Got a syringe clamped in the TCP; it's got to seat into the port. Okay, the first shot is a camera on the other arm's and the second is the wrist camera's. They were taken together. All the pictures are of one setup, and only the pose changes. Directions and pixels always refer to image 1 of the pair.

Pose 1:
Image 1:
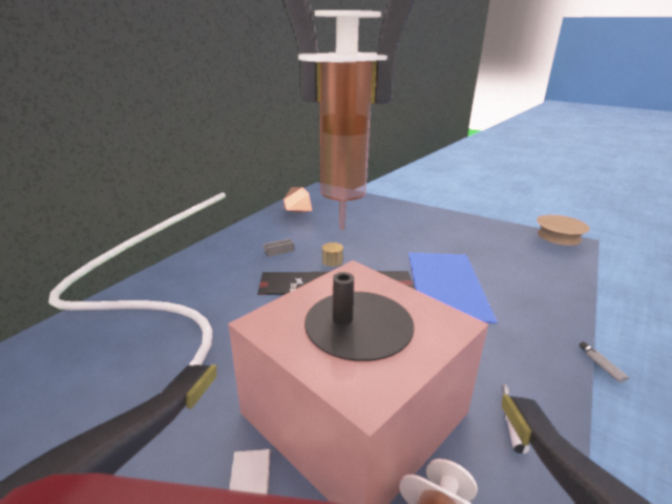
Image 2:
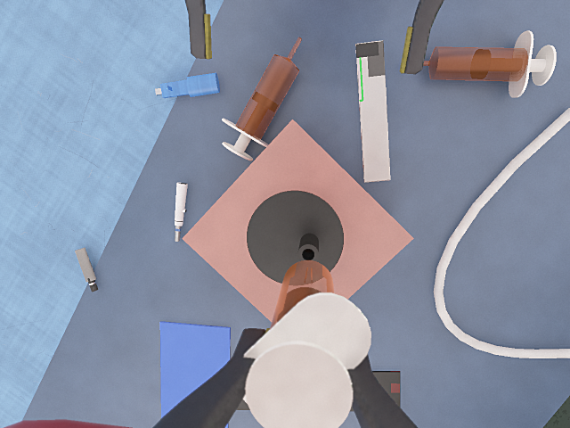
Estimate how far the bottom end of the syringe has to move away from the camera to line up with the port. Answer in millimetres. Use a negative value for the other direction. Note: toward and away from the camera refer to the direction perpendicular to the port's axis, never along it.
1
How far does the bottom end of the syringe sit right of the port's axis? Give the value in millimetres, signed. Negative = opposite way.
-1
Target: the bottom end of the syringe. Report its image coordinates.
[342, 229]
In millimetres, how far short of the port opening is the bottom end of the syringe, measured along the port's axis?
28 mm

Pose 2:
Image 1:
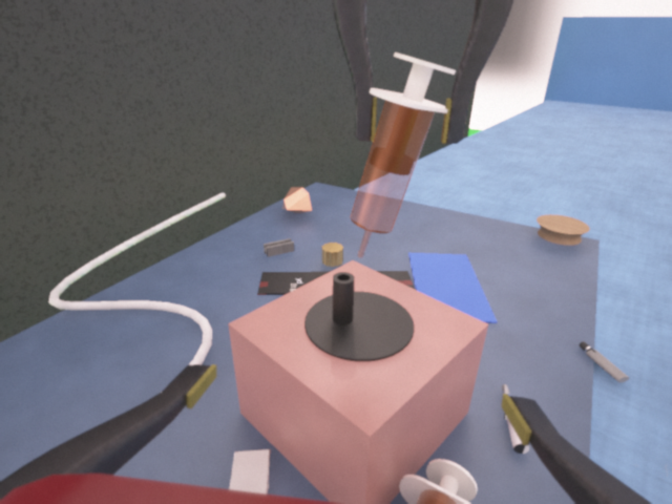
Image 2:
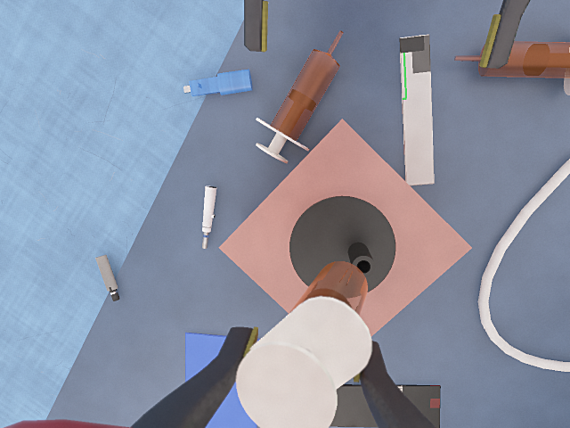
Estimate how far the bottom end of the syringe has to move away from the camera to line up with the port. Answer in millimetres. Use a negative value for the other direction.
2
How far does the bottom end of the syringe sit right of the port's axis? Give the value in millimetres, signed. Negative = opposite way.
8
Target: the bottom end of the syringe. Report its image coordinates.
[360, 256]
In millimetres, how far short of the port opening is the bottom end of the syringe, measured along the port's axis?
14 mm

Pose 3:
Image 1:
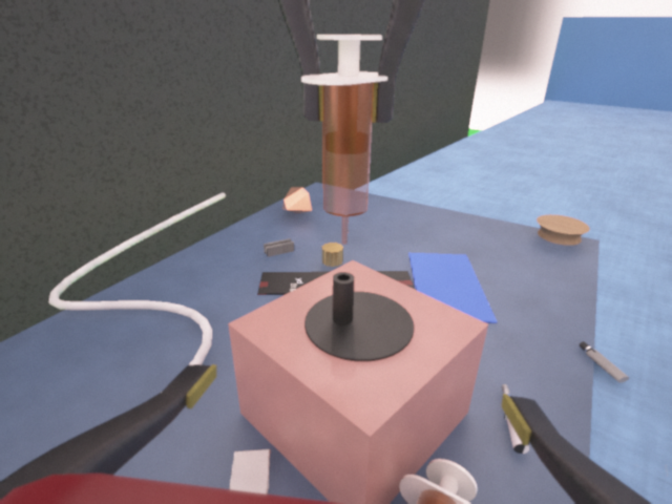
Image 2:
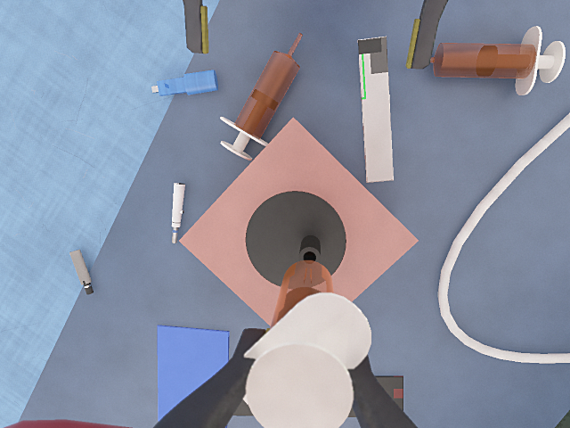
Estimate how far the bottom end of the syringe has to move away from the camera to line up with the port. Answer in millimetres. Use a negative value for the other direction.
0
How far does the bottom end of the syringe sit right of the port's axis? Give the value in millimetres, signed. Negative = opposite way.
0
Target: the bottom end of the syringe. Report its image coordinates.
[344, 243]
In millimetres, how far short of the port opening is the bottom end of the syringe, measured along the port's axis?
20 mm
